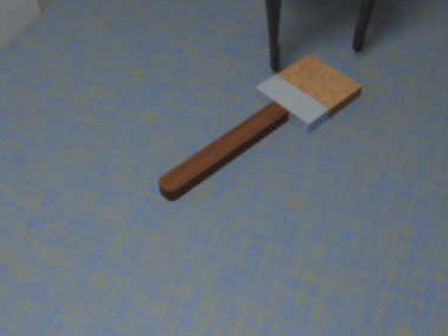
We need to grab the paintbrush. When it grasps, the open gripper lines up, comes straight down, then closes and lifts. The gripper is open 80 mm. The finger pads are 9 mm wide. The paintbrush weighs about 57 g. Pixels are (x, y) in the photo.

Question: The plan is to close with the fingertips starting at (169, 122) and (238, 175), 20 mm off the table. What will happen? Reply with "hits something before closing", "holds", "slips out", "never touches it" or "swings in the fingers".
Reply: never touches it
